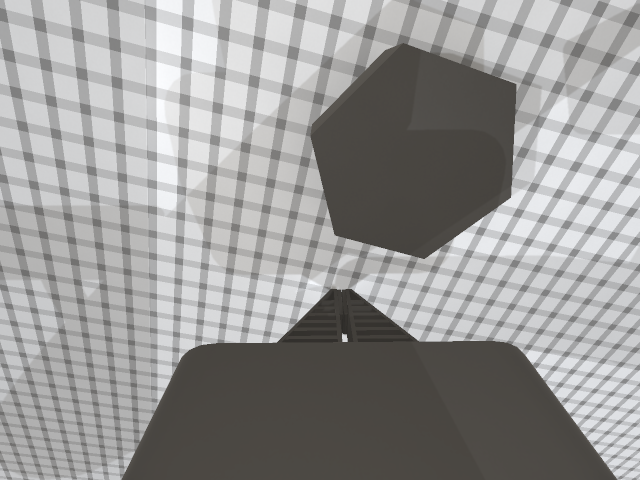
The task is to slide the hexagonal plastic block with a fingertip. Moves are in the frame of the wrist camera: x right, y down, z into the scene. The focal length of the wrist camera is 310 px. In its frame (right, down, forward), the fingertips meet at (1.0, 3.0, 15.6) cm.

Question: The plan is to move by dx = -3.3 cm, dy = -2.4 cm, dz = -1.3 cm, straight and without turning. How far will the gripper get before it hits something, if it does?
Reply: All the way

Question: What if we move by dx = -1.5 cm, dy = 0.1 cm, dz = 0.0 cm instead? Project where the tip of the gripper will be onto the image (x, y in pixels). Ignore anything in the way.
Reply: (310, 301)

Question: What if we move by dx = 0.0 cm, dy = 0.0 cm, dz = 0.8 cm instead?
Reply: (339, 296)

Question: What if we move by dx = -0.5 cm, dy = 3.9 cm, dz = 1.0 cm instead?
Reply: (331, 368)

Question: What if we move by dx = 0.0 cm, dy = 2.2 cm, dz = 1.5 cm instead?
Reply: (339, 334)
